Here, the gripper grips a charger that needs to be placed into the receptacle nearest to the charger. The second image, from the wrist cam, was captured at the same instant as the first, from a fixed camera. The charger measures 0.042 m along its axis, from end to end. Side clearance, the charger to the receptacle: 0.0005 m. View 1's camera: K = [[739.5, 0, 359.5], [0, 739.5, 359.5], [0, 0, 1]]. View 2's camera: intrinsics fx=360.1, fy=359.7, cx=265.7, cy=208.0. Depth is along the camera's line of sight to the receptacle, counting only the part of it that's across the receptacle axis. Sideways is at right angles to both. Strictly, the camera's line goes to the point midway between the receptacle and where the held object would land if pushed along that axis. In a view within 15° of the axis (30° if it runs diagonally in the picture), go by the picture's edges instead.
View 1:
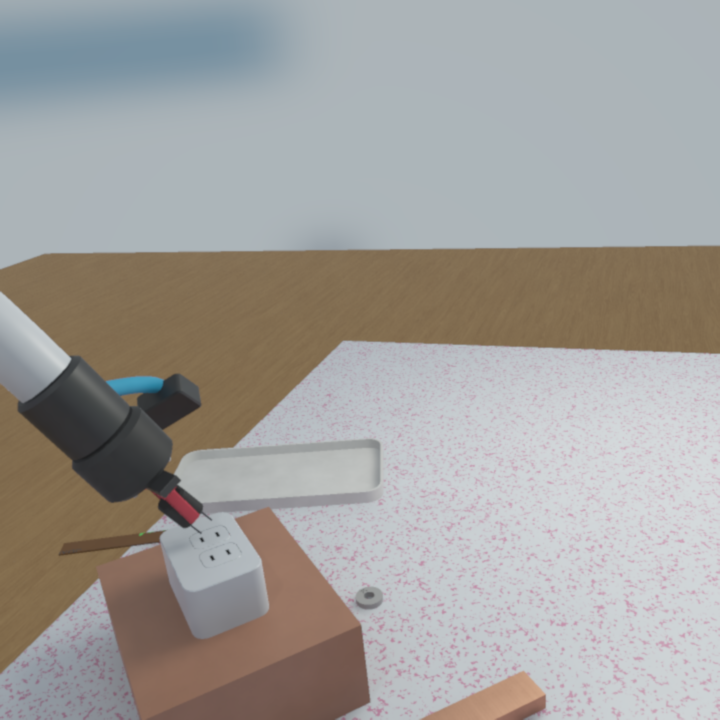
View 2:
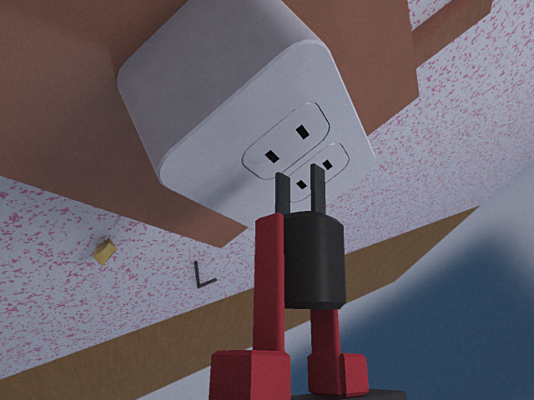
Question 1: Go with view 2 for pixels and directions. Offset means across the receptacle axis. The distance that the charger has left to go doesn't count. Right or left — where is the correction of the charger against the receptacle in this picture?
Right
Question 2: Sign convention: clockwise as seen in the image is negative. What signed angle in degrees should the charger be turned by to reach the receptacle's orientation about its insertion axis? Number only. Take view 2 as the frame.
-12
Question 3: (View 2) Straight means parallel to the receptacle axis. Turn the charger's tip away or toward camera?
away
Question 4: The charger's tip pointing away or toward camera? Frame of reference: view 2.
toward
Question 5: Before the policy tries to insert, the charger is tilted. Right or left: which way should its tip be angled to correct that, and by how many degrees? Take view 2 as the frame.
Left, 33 degrees
